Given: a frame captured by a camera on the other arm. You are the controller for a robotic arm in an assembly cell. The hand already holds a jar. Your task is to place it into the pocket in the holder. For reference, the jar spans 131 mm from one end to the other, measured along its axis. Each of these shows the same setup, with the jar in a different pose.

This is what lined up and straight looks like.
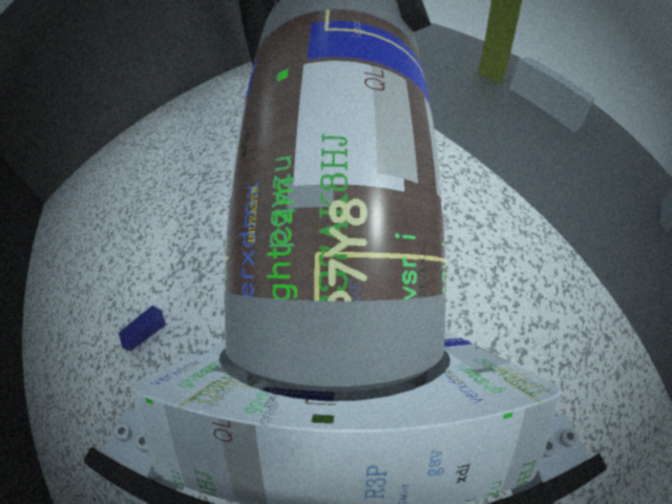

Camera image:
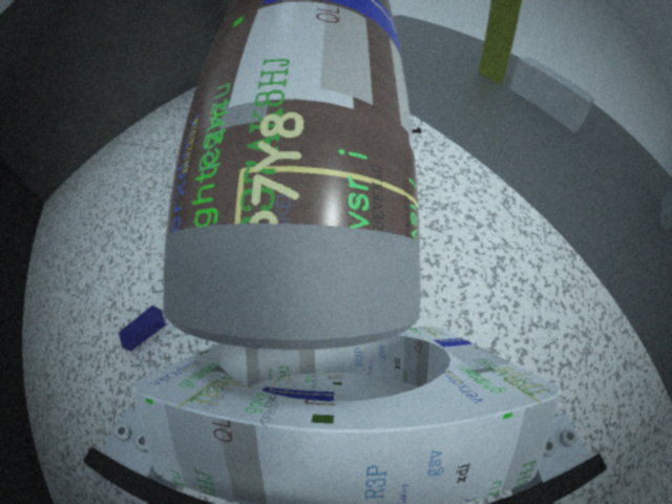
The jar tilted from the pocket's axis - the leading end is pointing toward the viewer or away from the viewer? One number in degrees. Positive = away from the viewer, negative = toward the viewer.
0
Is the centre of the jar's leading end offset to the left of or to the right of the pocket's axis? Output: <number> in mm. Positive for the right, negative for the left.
-11.6
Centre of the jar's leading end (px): [291, 319]
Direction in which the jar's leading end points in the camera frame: [-0.01, 0.99, -0.11]
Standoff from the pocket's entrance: 11.4 mm

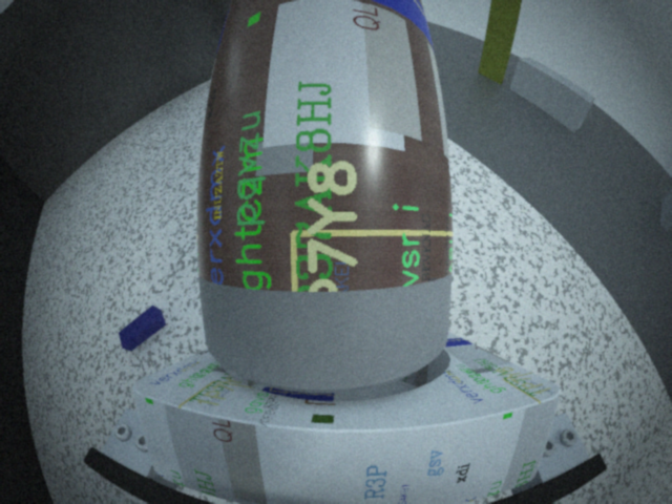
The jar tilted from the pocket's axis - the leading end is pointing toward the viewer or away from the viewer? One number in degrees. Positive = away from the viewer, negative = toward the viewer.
9
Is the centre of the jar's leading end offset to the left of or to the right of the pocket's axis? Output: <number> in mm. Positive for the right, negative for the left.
-2.3
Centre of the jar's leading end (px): [326, 333]
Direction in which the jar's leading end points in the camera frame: [0.01, 1.00, 0.04]
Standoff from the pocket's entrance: 7.2 mm
